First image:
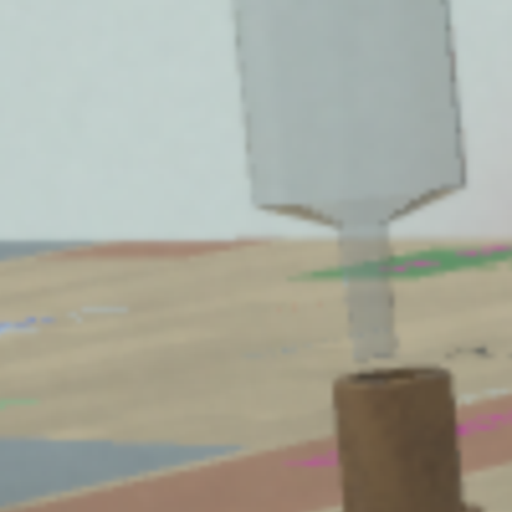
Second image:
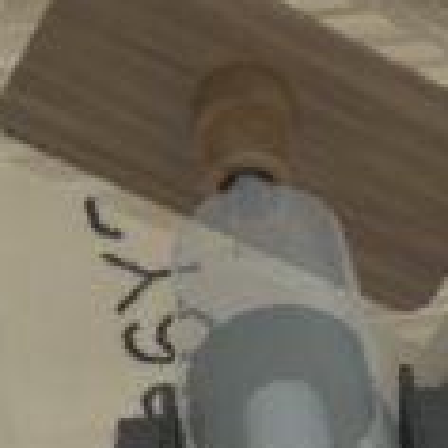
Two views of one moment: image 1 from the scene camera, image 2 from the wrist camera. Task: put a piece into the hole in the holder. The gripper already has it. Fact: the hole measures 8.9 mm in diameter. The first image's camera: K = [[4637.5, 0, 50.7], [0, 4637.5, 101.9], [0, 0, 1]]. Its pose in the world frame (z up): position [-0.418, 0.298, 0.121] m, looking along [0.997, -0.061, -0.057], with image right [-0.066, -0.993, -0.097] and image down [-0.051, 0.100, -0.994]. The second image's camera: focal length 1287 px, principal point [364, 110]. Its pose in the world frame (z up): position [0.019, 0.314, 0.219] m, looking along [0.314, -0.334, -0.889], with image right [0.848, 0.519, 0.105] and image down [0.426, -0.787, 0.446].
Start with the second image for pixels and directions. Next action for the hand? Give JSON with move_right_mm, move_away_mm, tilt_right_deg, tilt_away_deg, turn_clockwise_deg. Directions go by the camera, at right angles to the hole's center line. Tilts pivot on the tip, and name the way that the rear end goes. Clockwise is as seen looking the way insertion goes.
{"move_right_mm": 0.0, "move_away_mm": 2.0, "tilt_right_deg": -3, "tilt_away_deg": -2, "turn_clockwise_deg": 0}
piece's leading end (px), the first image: [375, 357]
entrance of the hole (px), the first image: [391, 375]
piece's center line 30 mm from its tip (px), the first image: [347, 75]
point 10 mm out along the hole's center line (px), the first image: [382, 281]
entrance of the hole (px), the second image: [248, 194]
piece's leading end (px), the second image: [248, 189]
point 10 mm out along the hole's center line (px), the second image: [250, 231]
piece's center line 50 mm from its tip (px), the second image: [287, 438]
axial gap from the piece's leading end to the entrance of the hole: 2.1 mm
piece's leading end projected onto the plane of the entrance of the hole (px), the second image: [248, 182]
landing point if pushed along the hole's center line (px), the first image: [377, 377]
